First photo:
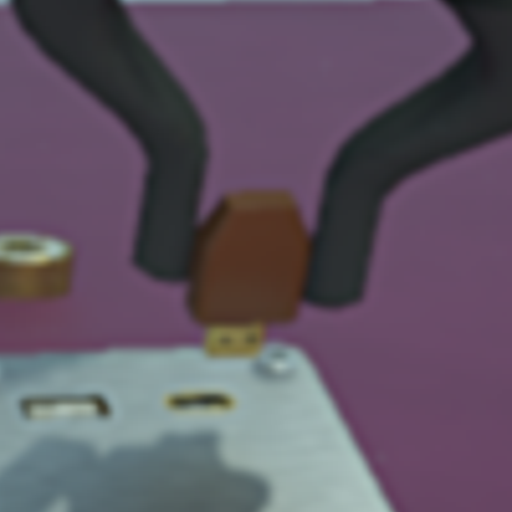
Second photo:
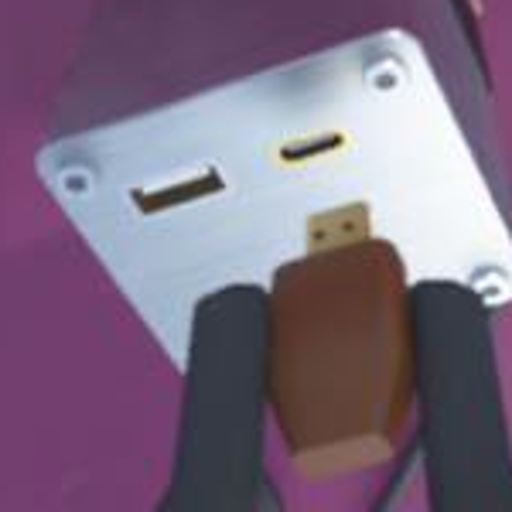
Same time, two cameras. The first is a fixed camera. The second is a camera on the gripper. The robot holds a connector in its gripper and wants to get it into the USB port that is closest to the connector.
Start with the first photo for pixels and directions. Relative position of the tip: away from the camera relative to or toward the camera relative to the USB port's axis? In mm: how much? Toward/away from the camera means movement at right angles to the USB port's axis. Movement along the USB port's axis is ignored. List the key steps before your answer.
The first photo: tip at (232, 353), USB port at (200, 402)
The second photo: tip at (337, 212), USB port at (311, 146)
Let g be the gap along the axis, d the offset away from the first photo's camera, and s the offset to the right in the first photo
s ≈ 3.2 mm
In the first photo it looks 7.4 mm out along the axis: 0.83 g + 0.56 d = 7.4
In the second photo it looks 7.2 mm out along the axis: 0.74 g - 0.67 d - 0.01 s = 7.2
Solving: g = 9.3 mm, d = -0.5 mm
Answer: toward, 0.5 mm
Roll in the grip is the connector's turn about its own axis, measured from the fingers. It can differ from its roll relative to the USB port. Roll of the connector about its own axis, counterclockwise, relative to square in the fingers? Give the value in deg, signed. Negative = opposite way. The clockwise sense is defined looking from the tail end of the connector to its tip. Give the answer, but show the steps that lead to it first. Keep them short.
Across its tip, its midline runs from (203, 354) to (261, 352)
Square in the fingers, that would run from (202, 348) to (262, 358)
So it's rolled about 20° counterclockwise
Answer: 20
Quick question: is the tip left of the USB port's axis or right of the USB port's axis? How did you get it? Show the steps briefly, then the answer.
Tip at (232, 353), USB port at (200, 402)
Gap along the axis ≈ 9.3 mm
Pushed straight in, it lands at (222, 408)
Its miss has a component of 23.4 px right
Scale that way ≈ 7.32 px/mm
Offset = 23.4 / 7.32 = 3.2 mm
Answer: right
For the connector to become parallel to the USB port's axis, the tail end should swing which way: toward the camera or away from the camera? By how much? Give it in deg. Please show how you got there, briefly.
Tip at (232, 353)
20 mm back along its center line: (254, 233)
If it were straight, that would be at (255, 232)
The difference has a component of 1.6 px toward the camera
At about 3.83 px/mm, that's 1.6 / 3.83 = 0.4 mm
Its tail end leans asin(0.4 / 20) = 1° that way, so its tip points away from the camera
Answer: away, 1 deg
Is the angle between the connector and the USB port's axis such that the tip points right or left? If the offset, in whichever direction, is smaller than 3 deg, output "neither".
neither
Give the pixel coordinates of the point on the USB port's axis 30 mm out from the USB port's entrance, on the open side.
(232, 222)
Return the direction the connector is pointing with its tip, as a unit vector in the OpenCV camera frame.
[-0.01, 0.83, 0.56]
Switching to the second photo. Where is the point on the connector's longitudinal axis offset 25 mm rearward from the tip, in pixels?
(342, 448)
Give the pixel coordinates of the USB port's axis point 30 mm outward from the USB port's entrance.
(309, 393)
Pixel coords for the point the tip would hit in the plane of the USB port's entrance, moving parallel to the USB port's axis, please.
(336, 149)
